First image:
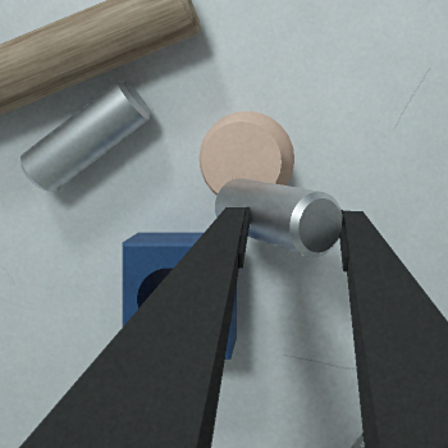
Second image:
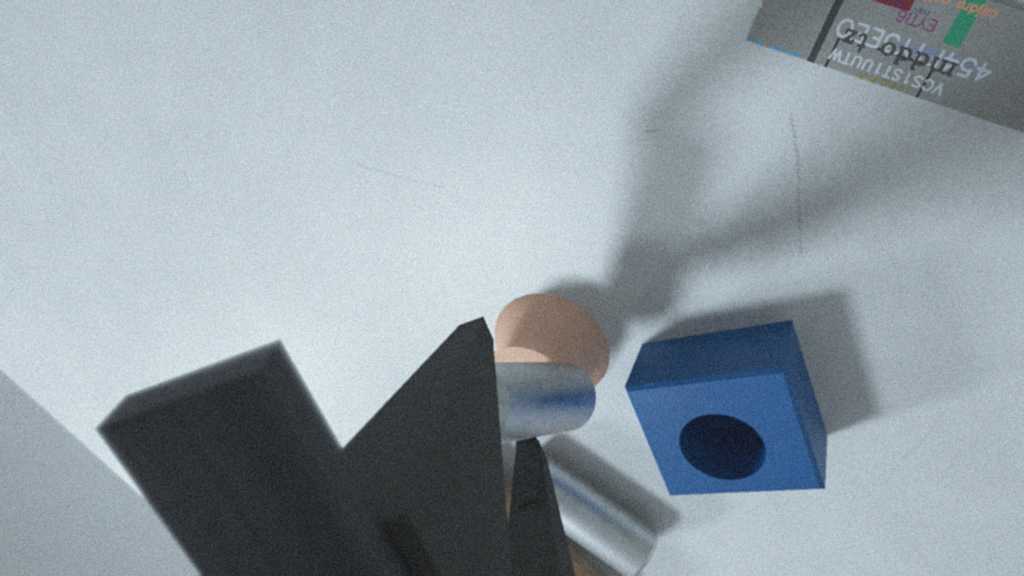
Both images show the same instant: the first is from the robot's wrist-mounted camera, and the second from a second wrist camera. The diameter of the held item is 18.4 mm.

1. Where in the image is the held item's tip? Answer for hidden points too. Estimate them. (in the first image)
(236, 204)
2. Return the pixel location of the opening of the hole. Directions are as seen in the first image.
(168, 299)
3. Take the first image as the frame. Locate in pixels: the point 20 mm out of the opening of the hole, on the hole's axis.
(154, 317)
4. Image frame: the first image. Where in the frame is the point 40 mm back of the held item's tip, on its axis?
(303, 221)
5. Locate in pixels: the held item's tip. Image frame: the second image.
(567, 396)
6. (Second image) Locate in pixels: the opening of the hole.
(721, 447)
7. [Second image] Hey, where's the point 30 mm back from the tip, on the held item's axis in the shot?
(511, 401)
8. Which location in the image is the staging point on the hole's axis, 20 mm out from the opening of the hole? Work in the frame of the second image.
(709, 501)
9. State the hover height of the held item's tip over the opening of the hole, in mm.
4.4 mm
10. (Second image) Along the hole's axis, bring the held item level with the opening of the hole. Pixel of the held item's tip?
(572, 386)
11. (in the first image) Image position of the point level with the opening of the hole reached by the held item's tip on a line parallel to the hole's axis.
(237, 202)
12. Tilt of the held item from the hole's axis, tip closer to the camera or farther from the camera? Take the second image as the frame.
farther
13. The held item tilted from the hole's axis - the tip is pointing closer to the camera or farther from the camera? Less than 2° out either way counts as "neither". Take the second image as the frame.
farther
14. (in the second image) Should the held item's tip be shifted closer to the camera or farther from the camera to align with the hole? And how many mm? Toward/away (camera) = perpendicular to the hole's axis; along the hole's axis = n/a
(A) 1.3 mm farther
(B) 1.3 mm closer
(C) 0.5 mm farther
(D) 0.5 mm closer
A
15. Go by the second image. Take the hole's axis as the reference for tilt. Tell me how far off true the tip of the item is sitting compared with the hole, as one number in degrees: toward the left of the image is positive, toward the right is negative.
-17.5°
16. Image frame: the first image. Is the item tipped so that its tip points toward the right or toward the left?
Its tip points toward the left.
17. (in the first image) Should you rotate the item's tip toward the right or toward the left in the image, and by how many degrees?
Toward the right, 34.6°
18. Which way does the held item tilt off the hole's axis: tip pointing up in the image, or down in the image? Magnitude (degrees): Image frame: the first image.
up, 1.2°
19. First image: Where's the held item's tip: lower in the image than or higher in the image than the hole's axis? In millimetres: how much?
higher, 34.2 mm
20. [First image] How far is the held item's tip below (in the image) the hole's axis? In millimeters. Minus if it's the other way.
-34.2
